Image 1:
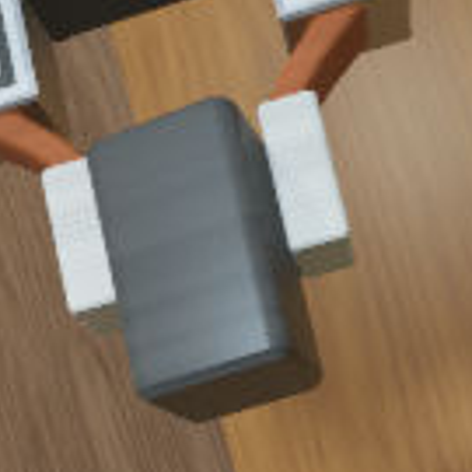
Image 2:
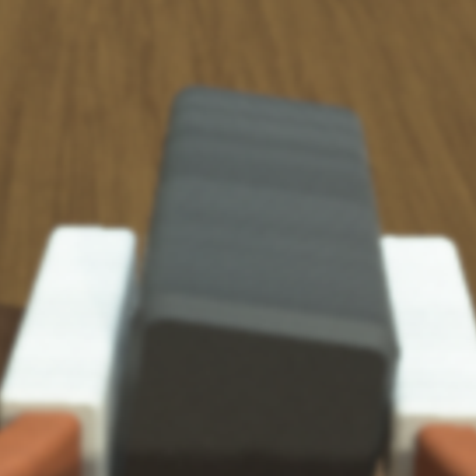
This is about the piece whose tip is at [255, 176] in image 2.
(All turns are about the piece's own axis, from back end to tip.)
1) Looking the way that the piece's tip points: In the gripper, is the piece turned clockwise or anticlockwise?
Clockwise
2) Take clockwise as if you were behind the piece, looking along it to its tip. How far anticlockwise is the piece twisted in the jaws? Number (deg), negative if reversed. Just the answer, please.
-7
